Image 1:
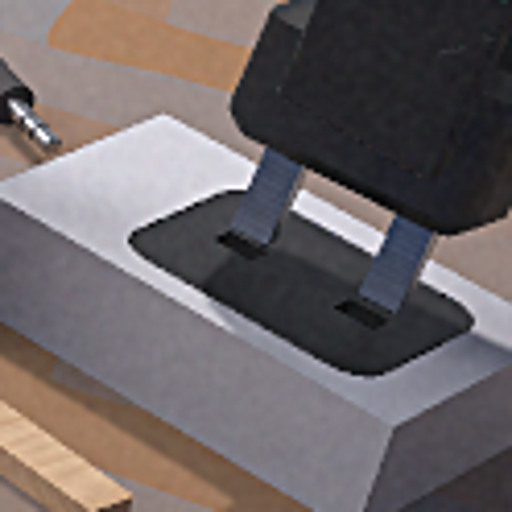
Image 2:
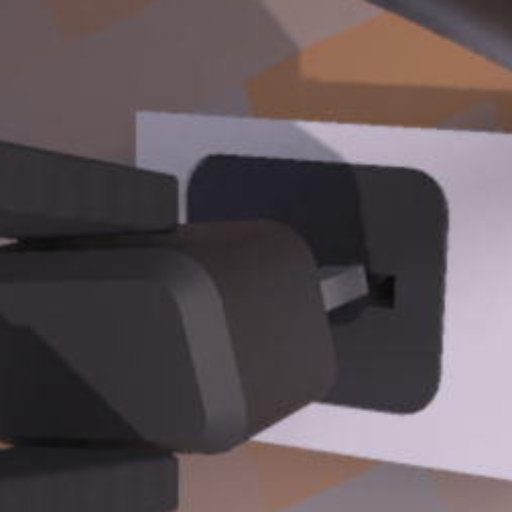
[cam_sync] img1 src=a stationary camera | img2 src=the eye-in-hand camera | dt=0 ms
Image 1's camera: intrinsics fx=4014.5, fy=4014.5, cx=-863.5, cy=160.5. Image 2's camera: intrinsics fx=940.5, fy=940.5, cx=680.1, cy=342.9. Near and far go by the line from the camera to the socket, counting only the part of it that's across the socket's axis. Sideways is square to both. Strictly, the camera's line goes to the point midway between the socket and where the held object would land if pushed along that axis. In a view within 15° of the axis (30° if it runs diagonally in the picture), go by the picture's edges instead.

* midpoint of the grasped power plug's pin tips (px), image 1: [315, 270]
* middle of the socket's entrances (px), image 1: [300, 279]
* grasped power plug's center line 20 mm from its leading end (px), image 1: [369, 153]
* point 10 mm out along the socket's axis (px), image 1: [320, 224]
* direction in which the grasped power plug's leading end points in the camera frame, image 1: [-0.30, 0.88, 0.36]
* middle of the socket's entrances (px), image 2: [308, 282]
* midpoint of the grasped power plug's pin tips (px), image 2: [284, 279]
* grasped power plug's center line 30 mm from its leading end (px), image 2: [121, 340]
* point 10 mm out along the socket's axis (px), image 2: [263, 285]
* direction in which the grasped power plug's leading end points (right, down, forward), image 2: [0.26, -0.30, 0.92]
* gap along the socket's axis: 3 mm
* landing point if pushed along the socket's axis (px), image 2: [297, 279]
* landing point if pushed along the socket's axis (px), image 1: [309, 286]

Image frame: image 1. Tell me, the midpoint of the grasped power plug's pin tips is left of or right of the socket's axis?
right

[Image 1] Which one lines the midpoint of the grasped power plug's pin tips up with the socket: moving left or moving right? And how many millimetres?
left, 2 mm

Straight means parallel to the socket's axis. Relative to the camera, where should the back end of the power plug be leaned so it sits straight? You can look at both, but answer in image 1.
Toward the camera

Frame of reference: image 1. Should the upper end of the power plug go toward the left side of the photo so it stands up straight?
Yes

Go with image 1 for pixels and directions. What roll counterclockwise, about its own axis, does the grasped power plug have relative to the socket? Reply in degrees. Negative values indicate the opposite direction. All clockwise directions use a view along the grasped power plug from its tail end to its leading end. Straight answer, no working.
7

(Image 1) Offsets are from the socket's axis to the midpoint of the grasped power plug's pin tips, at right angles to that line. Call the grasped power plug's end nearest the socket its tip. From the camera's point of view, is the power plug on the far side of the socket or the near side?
The near side

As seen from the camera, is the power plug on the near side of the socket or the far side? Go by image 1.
near

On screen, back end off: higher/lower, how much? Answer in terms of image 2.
Lower, 12°

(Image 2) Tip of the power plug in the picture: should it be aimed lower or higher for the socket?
lower
